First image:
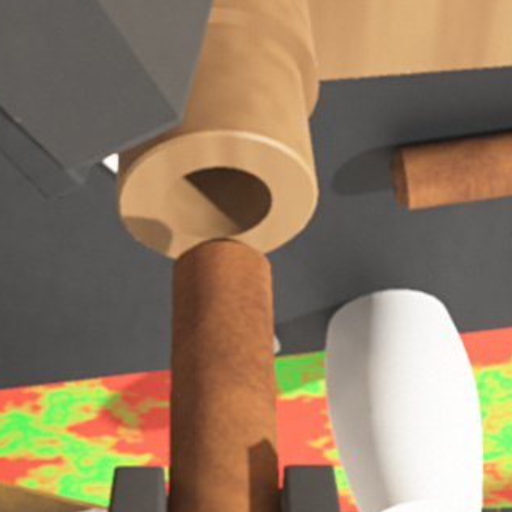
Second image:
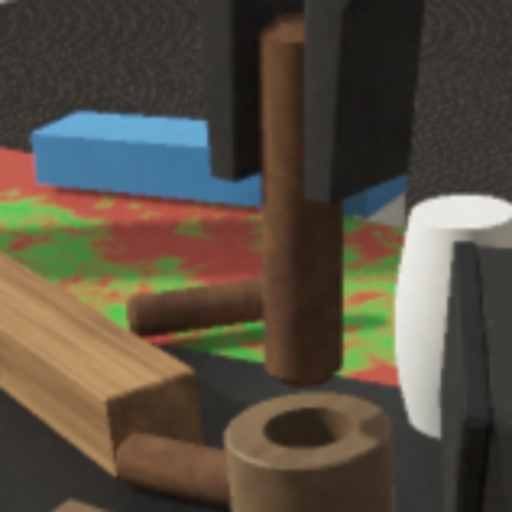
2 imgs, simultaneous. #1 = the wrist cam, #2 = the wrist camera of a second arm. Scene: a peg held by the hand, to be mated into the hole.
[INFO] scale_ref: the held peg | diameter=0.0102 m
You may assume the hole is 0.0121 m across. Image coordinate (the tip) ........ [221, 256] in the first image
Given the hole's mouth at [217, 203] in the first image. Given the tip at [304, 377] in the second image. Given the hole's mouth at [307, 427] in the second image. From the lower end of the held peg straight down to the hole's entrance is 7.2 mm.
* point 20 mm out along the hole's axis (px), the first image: [227, 358]
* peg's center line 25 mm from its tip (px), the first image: [223, 478]
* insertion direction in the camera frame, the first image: [-0.05, -0.76, 0.65]
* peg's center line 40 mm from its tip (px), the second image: [302, 72]
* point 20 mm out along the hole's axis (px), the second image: [297, 284]
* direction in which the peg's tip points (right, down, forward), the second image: [-0.03, 0.91, 0.42]
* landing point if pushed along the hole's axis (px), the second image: [308, 427]
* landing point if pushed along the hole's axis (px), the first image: [217, 204]
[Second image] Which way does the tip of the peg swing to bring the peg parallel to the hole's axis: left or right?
right
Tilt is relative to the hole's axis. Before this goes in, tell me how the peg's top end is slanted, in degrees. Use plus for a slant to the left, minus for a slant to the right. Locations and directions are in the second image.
-3°
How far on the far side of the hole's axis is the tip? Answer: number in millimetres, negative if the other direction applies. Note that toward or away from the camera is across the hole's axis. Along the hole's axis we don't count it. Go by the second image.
0.1
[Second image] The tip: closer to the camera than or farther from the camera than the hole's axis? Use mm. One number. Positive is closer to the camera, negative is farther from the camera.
-0.1
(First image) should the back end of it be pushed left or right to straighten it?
right
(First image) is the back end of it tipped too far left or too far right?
left
